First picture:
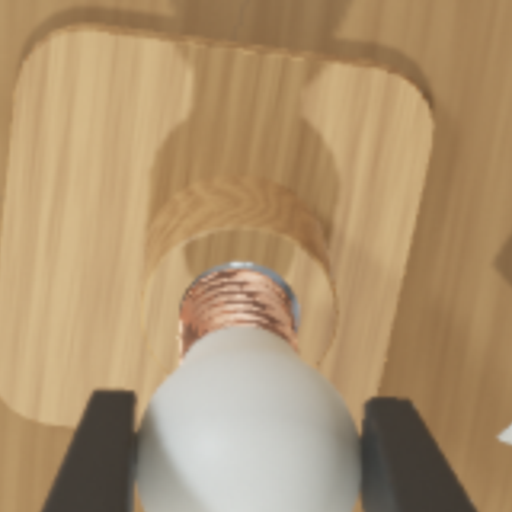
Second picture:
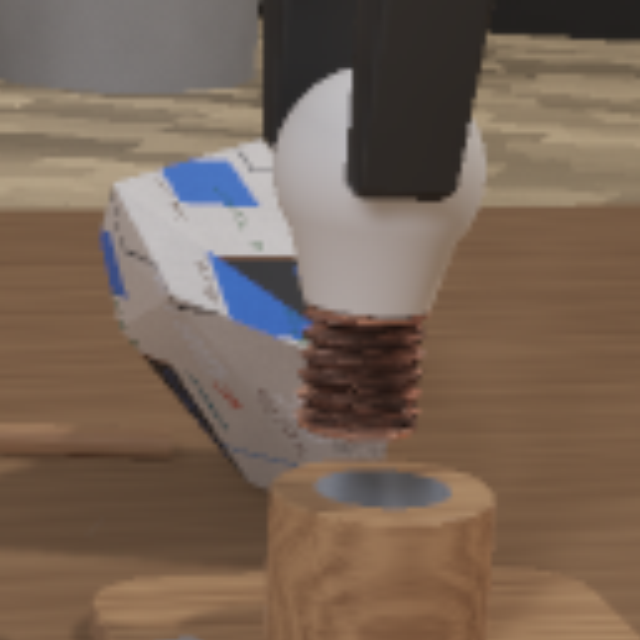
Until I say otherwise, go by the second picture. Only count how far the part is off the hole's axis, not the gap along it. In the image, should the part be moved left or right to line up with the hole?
Right

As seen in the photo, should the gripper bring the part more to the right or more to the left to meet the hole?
It should bring it more to the right.

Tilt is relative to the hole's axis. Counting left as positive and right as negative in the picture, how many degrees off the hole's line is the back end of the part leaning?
-2°

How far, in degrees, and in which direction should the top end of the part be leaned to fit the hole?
2° to the left

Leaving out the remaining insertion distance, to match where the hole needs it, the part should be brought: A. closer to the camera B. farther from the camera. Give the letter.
B

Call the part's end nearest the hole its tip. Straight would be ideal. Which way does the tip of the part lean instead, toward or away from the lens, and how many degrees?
Toward the lens, 2°
